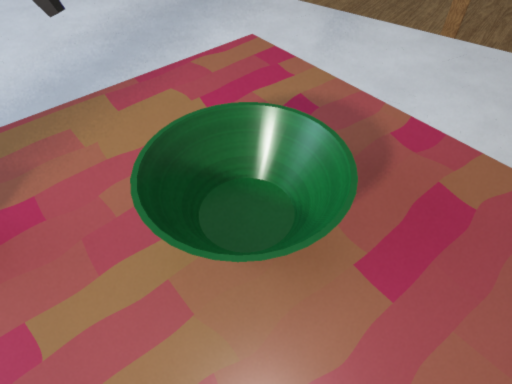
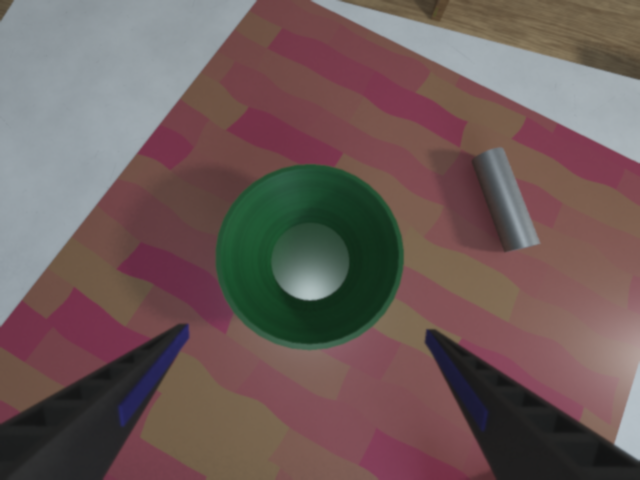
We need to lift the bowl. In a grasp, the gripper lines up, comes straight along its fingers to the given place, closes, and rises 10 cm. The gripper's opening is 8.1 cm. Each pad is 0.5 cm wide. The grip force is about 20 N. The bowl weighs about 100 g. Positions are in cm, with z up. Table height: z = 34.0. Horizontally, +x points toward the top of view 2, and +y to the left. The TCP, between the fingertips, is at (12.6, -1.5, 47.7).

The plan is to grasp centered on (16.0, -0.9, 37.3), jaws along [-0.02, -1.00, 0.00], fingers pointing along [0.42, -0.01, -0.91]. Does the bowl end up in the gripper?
No
